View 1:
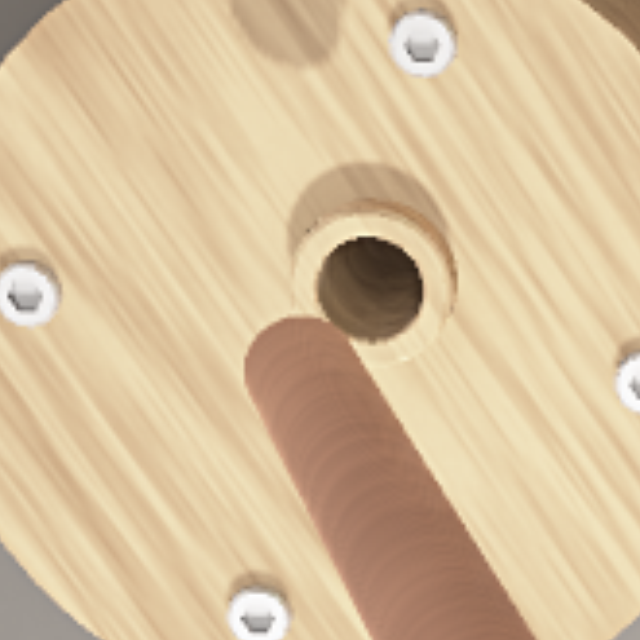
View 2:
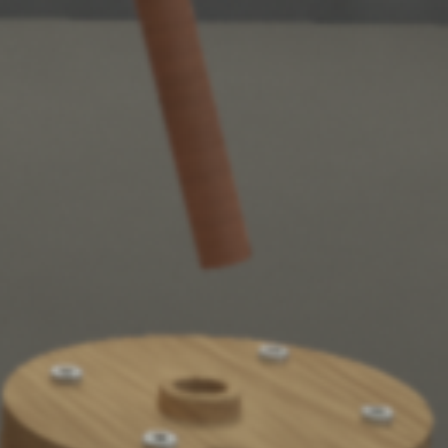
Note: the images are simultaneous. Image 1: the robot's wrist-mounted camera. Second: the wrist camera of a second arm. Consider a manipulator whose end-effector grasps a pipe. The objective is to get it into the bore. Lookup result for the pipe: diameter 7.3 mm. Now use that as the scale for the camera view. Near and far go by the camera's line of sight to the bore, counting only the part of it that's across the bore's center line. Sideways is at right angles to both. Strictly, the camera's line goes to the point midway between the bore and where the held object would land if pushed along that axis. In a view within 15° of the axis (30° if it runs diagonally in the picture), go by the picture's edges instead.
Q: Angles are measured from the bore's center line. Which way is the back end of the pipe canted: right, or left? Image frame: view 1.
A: It's canted right.

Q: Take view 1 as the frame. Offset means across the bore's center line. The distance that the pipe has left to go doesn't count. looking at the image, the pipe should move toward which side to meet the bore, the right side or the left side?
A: the right side

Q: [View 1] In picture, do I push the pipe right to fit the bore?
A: Yes

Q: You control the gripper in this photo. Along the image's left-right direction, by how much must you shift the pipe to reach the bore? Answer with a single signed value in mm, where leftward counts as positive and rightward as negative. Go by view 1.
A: -1.2 mm

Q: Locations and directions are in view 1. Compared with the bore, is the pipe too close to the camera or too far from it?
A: Too far
